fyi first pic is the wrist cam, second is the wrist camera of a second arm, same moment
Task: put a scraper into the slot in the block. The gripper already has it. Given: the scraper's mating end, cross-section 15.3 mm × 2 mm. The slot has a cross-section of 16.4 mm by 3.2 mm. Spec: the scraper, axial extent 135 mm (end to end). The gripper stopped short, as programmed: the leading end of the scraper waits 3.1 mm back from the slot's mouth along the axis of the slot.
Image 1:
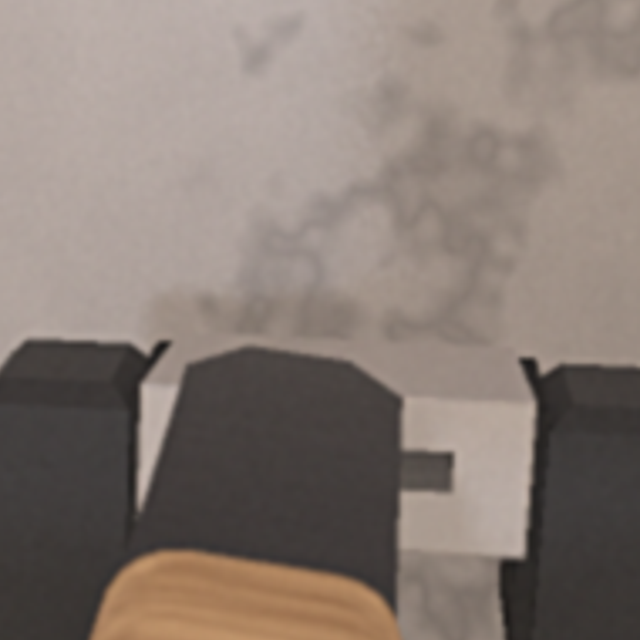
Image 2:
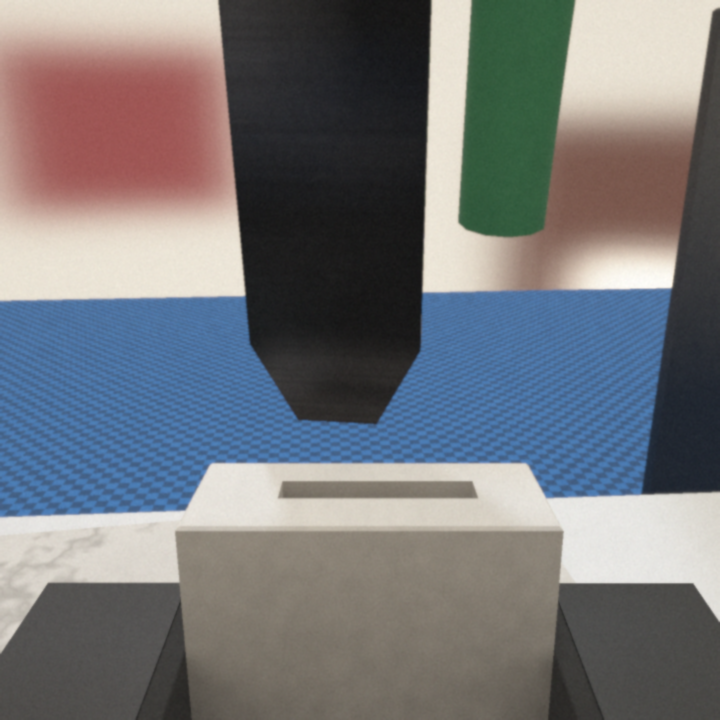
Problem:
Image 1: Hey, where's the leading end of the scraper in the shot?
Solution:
[298, 359]

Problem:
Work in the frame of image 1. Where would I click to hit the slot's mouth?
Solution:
[342, 466]

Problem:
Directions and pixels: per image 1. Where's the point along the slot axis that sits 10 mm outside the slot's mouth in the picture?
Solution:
[339, 492]

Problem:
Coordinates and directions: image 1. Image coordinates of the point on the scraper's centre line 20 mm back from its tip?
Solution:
[282, 454]

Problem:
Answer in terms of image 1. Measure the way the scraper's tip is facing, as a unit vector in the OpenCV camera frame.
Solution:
[0.13, -0.39, 0.91]

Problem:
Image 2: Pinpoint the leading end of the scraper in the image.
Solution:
[337, 419]

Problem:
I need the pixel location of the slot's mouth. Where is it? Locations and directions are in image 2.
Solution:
[377, 489]

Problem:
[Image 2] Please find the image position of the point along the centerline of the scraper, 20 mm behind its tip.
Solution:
[331, 208]

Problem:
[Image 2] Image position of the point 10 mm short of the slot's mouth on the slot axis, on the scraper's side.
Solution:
[377, 375]

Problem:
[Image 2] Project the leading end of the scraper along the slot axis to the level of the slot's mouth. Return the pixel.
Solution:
[338, 449]

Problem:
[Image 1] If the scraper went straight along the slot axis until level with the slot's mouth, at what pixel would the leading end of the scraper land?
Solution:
[300, 353]

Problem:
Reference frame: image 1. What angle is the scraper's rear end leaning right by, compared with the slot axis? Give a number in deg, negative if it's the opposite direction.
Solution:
-0.5

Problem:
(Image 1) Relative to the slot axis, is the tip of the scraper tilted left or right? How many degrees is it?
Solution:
0.5° right

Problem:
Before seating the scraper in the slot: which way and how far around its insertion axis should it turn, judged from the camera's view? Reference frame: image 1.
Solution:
counterclockwise 6.4°

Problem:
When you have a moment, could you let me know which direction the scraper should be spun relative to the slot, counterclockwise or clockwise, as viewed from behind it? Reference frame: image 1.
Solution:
Counterclockwise

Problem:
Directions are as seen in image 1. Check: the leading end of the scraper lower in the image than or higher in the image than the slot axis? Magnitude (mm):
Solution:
8 mm higher

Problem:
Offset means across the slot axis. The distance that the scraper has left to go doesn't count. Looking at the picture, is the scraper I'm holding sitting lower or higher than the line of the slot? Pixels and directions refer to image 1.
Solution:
higher

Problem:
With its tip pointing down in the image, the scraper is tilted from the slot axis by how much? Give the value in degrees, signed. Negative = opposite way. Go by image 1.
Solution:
-10.3

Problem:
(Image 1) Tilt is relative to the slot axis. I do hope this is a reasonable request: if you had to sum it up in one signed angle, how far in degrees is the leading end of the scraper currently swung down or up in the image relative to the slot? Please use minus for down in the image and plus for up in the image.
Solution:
+10.3°

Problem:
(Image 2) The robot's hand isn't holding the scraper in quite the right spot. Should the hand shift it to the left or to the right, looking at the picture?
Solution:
It should shift it to the right.
